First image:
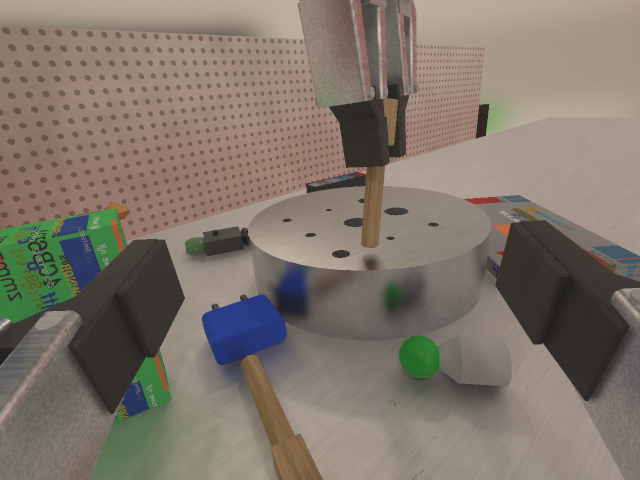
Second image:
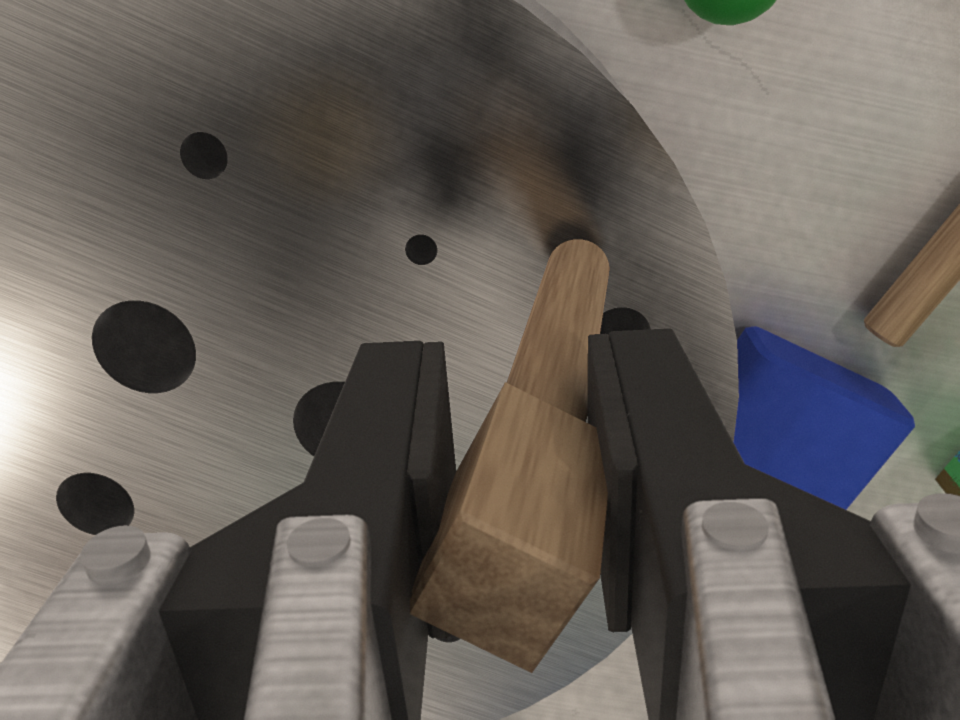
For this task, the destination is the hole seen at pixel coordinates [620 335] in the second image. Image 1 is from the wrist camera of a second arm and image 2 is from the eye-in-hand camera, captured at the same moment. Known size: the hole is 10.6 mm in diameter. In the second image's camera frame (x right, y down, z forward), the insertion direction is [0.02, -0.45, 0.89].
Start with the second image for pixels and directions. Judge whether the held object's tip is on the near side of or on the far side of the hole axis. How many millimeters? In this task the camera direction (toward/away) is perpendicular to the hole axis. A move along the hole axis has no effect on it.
Near side, 16.1 mm
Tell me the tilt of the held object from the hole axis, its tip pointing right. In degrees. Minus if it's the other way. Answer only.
+9.1
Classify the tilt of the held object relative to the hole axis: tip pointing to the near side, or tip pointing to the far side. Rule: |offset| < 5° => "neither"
neither
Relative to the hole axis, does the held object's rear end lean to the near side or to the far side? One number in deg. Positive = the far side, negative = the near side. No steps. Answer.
-3.3
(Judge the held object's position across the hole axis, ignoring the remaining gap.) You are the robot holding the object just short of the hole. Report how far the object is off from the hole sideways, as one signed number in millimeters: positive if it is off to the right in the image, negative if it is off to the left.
-3.6 mm
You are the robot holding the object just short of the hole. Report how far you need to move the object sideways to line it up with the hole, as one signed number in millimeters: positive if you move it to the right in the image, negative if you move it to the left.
+3.6 mm
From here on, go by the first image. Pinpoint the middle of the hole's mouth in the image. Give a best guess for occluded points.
x=341, y=253
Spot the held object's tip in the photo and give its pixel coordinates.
x=369, y=245
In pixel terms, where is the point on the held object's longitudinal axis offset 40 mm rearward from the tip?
x=375, y=174
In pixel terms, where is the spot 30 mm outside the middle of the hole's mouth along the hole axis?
x=338, y=204
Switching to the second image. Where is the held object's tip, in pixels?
x=578, y=266
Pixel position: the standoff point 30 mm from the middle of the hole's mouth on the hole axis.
x=647, y=426
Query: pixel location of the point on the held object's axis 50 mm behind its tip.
x=539, y=424
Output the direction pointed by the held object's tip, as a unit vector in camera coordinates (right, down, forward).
[0.18, -0.44, 0.88]
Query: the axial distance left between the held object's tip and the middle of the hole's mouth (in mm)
4.7 mm
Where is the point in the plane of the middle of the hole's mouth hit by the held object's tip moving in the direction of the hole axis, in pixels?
x=576, y=256
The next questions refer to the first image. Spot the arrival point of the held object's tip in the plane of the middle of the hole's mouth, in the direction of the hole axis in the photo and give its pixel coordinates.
x=369, y=253
